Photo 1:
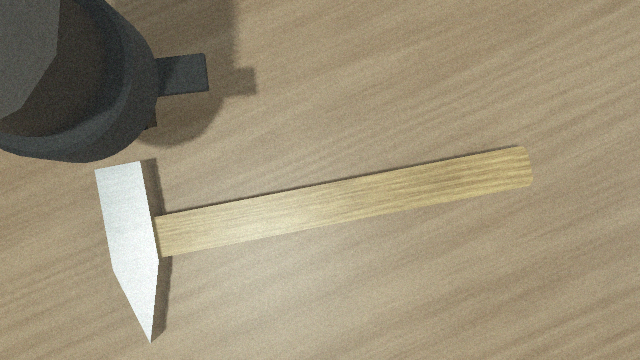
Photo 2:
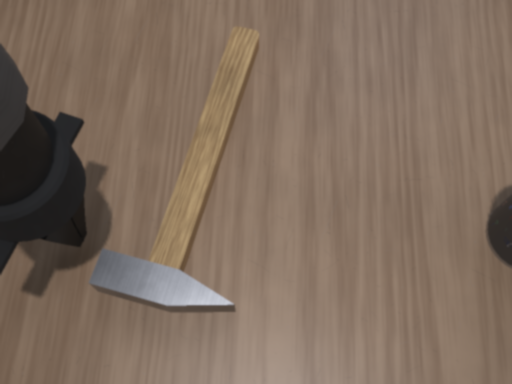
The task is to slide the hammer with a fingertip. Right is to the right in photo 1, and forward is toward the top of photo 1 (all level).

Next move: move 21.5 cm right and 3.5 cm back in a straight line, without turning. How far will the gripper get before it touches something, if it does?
About 16.8 cm
